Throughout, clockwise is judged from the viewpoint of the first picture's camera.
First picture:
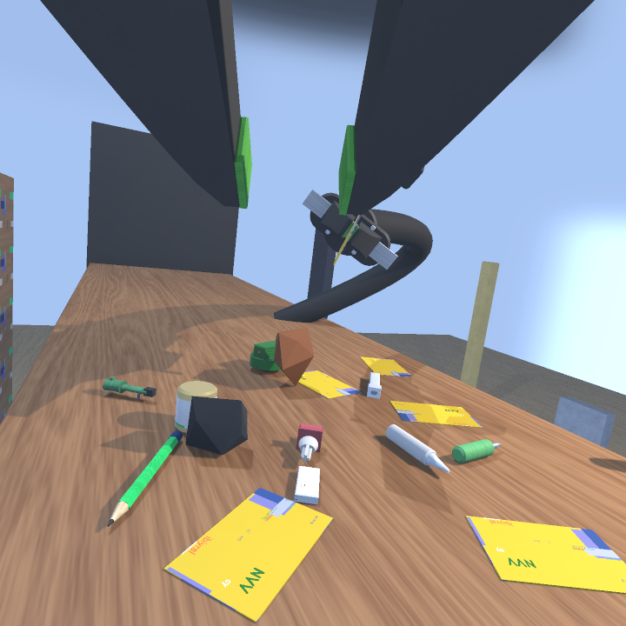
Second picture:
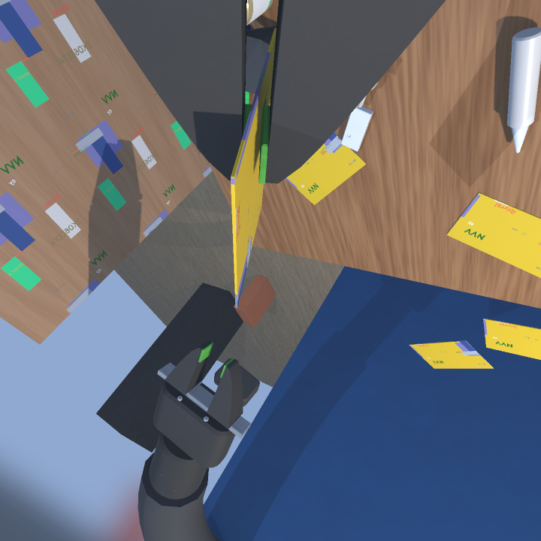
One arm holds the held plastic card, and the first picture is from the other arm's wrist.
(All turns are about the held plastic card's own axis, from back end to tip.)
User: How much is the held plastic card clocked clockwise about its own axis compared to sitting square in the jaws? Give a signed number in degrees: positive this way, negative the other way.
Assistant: -9.2

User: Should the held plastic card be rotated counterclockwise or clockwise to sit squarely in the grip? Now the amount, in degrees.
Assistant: clockwise, 9.2 degrees
